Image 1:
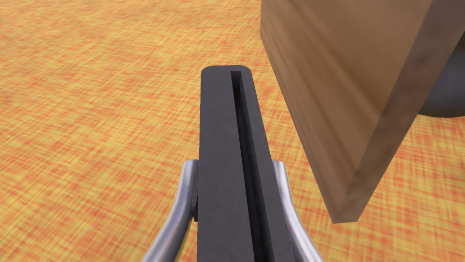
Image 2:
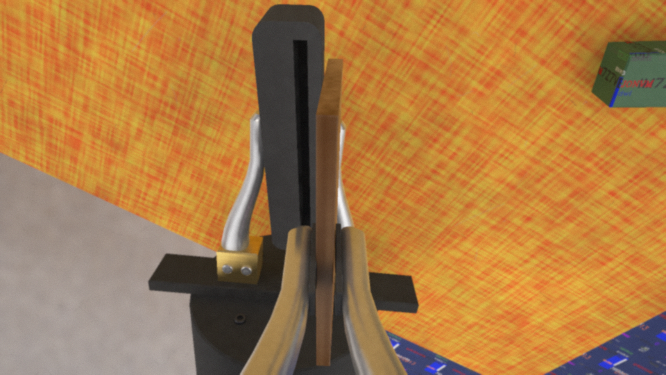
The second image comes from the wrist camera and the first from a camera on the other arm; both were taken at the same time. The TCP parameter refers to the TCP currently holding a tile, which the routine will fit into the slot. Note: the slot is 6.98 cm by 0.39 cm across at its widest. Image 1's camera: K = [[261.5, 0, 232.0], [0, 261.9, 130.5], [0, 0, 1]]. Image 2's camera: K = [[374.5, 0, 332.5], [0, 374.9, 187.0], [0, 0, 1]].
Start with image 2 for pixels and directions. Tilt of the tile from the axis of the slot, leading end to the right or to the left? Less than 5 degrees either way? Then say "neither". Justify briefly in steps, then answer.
Leading end at (332, 180)
30 mm back along its center line: (326, 250)
If it were straight, that would be at (330, 256)
The difference has a component of 4.8 px to the left
At about 4.41 px/mm, that's 4.8 / 4.41 = 1.1 mm
Its tail end leans asin(1.1 / 30) = 2° that way, so its leading end points to the right
So: neither
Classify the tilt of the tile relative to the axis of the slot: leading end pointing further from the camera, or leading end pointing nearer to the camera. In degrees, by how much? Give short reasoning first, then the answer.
Leading end at (332, 180)
30 mm back along its center line: (326, 250)
If it were straight, that would be at (330, 256)
The difference has a component of 4.8 px nearer to the camera
At about 3.13 px/mm, that's 4.8 / 3.13 = 1.5 mm
Its tail end leans asin(1.5 / 30) = 3° that way, so its leading end points further from the camera
So: Further, 3 degrees
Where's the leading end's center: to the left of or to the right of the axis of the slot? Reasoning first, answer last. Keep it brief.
Leading end at (332, 180), slot at (303, 151)
Gap along the axis ≈ 15.5 mm
Pushed straight in, it lands at (333, 153)
Its miss has a component of 29.9 px to the right
Scale that way ≈ 3.08 px/mm
Offset = 29.9 / 3.08 = 9.7 mm
So: Right
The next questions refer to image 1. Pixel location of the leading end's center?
(288, 91)
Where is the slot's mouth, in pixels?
(245, 136)
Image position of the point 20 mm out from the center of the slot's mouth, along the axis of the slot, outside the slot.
(249, 76)
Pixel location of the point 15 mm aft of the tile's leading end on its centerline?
(297, 30)
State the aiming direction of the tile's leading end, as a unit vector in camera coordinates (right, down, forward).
[0.02, 0.75, 0.66]
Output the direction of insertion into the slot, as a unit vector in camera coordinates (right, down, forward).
[-0.01, 0.71, 0.70]
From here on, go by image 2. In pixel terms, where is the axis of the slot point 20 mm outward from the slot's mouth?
(297, 187)
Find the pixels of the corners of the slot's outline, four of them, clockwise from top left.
(292, 39), (307, 40), (310, 231), (300, 231)
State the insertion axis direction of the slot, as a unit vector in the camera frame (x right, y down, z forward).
[0.01, -0.59, 0.81]
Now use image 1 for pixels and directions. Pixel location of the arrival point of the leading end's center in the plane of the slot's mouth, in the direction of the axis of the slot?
(279, 136)
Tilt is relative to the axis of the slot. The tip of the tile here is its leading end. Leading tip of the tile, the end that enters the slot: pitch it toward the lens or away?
Away
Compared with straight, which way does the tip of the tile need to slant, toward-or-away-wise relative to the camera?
Away from the camera
